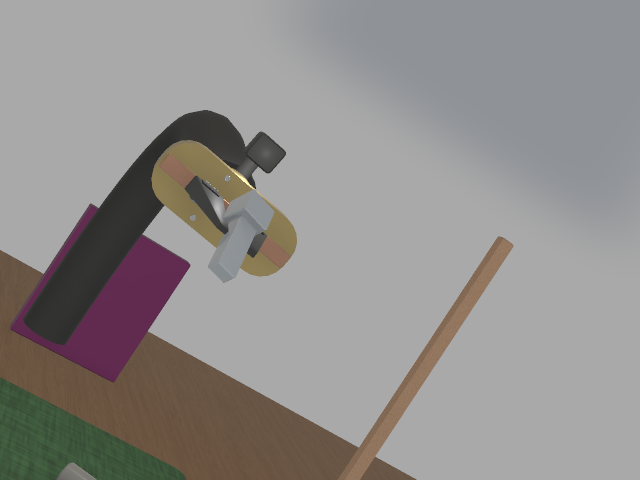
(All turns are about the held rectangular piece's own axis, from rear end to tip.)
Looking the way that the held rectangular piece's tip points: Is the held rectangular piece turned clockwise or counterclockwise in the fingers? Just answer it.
counterclockwise
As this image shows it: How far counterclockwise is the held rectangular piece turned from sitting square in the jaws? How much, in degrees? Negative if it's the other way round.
-11
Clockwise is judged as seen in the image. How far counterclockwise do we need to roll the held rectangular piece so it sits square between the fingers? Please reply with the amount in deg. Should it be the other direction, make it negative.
11
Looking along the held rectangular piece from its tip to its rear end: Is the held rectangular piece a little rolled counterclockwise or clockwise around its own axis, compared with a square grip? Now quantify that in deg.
11° clockwise
